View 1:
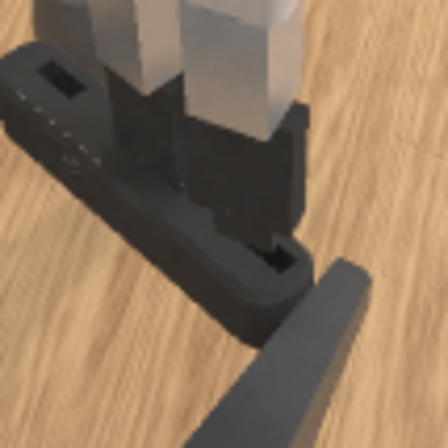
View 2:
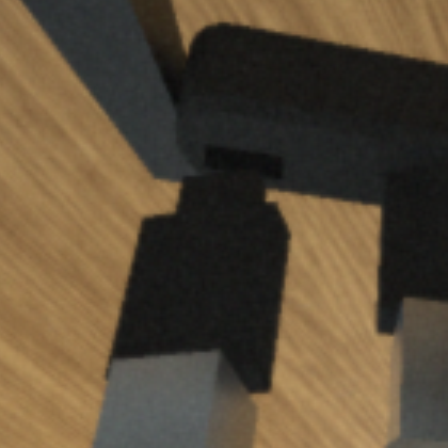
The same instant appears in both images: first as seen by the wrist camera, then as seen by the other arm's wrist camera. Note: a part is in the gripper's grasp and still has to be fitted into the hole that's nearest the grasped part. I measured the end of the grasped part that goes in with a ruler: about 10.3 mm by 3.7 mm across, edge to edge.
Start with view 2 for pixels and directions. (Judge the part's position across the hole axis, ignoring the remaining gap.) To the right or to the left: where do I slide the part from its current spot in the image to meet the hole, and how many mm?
To the right, 1.9 mm
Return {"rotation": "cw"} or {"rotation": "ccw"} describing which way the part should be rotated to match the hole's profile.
{"rotation": "cw"}
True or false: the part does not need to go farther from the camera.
False
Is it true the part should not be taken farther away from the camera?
No
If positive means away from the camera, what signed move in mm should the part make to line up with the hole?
+5.5 mm
